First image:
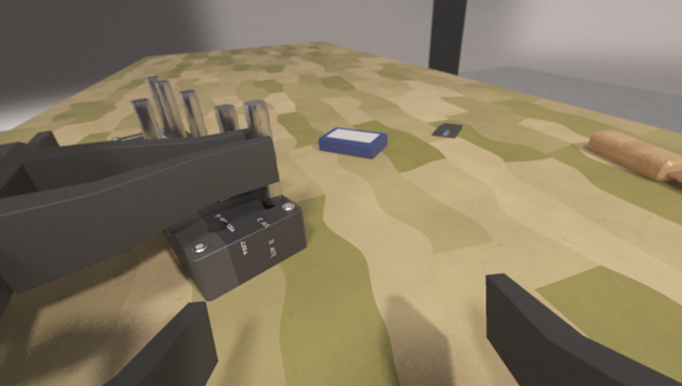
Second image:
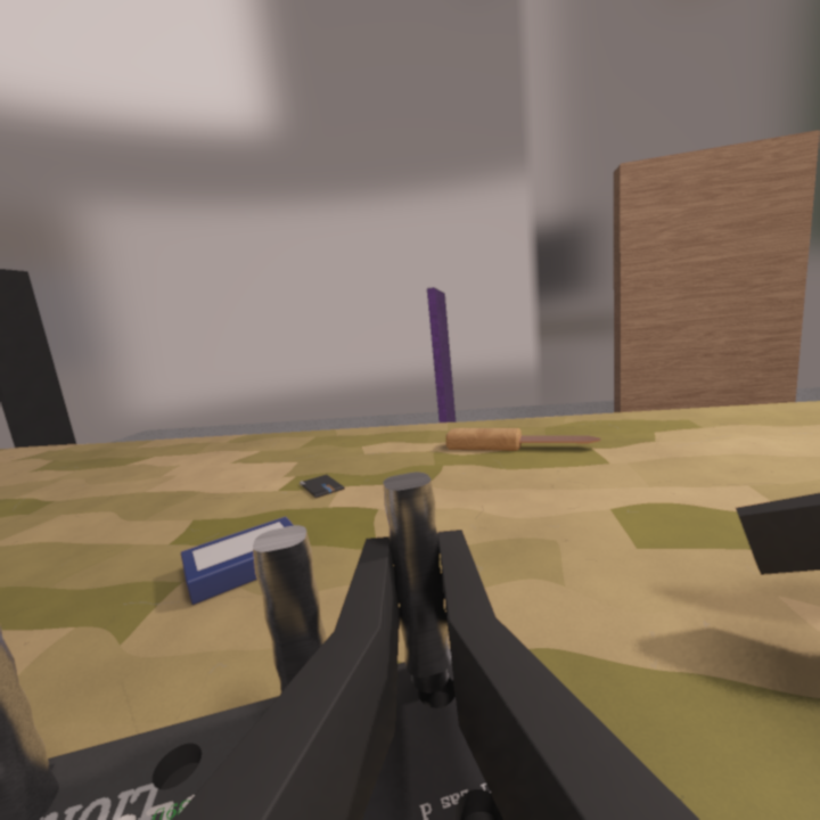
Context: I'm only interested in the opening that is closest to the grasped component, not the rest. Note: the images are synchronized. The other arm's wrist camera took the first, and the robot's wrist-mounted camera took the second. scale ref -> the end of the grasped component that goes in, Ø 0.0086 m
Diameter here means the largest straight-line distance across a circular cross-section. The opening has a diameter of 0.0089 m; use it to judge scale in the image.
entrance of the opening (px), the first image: (267, 204)
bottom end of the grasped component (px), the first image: (273, 201)
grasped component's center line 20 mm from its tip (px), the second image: (421, 602)
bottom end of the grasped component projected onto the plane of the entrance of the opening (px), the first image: (273, 201)
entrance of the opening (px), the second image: (437, 690)
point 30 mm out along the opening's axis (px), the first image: (256, 147)
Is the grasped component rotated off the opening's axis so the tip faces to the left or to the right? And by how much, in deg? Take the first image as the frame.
0.1° right
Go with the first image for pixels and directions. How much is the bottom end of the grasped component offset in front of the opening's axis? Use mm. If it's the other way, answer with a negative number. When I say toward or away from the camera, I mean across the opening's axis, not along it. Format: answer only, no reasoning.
-2.1
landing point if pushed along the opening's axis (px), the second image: (430, 678)
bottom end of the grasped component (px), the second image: (430, 677)
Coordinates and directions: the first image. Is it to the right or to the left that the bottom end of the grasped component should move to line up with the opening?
left
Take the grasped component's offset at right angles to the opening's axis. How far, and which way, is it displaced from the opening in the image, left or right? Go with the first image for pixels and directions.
3.0 mm right
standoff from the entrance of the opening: 0.2 mm
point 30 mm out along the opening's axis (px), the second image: (424, 571)
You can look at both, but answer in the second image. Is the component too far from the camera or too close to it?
Too far from the camera, by 3.4 mm.
